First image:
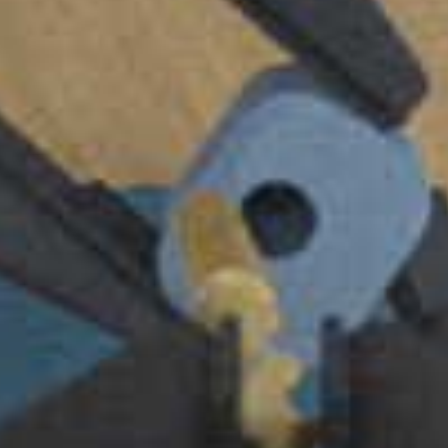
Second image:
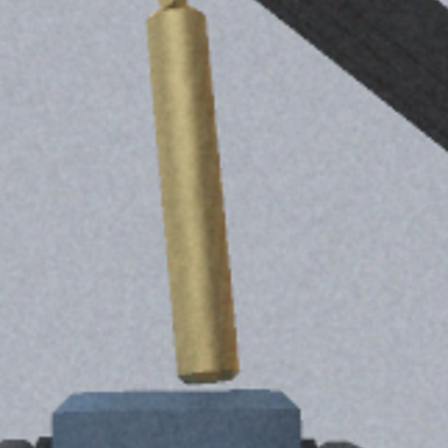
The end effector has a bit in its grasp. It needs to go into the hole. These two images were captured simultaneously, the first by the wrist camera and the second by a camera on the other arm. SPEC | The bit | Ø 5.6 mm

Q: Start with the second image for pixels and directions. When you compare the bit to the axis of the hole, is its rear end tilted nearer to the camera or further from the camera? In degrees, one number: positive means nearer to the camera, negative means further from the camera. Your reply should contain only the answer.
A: -3
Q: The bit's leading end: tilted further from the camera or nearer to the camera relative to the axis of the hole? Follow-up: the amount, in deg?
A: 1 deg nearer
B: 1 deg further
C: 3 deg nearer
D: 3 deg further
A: C
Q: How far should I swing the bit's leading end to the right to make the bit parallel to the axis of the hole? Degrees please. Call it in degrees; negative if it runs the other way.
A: -4
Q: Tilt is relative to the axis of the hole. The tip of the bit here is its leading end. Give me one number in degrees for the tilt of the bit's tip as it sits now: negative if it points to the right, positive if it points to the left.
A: -4°
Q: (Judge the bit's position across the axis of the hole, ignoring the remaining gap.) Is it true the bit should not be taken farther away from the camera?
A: No
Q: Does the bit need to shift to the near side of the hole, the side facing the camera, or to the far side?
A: far
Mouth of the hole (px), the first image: (276, 220)
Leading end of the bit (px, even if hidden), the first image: (206, 217)
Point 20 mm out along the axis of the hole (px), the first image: (278, 276)
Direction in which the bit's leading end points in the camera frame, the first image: [-0.11, -0.16, 0.98]
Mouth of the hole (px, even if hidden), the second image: (170, 393)
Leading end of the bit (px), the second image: (209, 381)
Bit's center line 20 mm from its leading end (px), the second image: (188, 162)
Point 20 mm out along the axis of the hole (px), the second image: (167, 179)
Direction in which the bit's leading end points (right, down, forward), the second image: [0.09, 0.99, -0.13]
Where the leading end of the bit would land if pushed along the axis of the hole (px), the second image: (209, 390)
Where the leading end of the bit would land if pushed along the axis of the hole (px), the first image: (206, 215)
